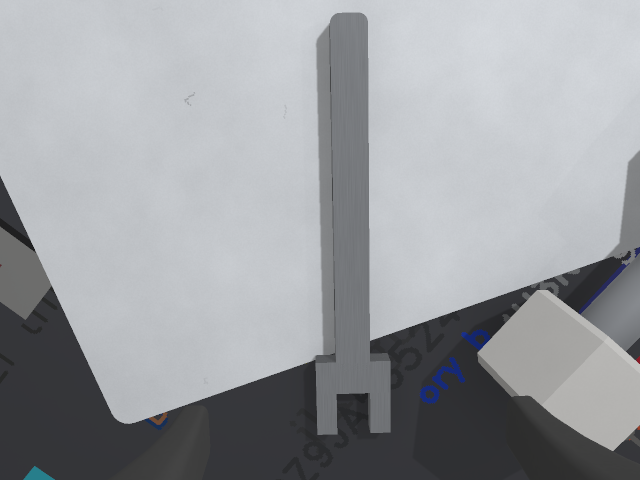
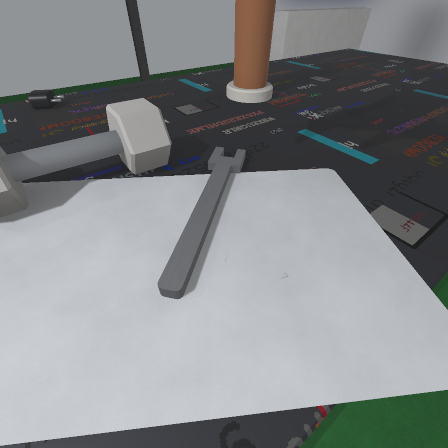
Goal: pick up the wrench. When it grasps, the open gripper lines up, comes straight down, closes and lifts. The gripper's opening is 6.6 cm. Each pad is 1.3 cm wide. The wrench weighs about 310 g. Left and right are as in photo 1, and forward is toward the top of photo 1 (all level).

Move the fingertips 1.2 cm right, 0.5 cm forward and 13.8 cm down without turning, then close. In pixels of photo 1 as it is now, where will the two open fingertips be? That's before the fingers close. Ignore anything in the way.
(285, 264) and (427, 260)

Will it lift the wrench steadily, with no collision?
No

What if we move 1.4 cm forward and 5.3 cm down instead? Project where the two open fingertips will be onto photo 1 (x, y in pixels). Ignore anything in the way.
(237, 299) and (448, 293)

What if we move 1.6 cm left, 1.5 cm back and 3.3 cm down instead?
(176, 419) and (407, 412)

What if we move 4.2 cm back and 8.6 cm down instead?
(251, 414) and (421, 408)

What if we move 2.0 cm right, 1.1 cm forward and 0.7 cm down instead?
(300, 368) and (584, 360)

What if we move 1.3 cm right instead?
(267, 429) and (563, 419)

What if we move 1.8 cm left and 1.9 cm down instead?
(149, 391) and (408, 383)
